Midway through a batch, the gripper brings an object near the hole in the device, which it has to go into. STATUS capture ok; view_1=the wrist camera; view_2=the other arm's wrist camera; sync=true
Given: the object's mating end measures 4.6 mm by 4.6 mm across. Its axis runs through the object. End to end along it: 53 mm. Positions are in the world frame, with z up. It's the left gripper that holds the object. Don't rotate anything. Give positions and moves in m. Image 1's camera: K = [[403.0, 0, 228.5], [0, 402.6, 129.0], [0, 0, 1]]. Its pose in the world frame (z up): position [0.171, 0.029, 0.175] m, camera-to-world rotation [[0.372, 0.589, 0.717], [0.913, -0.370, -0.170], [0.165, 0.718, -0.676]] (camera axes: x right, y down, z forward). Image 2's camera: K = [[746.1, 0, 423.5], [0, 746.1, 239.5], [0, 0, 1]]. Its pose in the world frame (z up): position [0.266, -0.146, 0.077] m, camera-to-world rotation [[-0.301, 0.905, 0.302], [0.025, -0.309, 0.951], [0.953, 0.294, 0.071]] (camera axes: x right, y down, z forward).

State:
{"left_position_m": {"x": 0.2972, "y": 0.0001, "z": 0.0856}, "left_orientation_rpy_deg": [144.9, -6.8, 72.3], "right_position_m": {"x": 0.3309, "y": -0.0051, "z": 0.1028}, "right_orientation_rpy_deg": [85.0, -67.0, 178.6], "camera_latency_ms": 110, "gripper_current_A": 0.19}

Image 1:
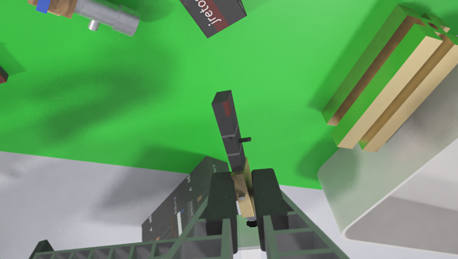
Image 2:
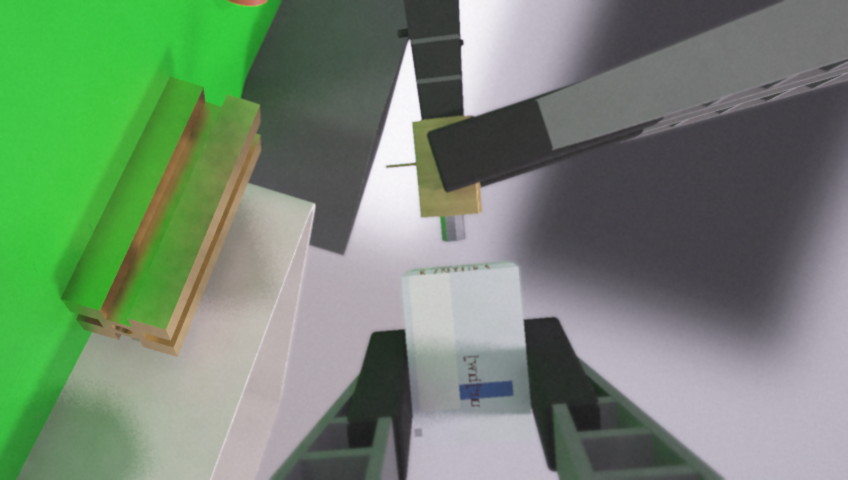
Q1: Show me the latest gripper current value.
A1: 0.19 A
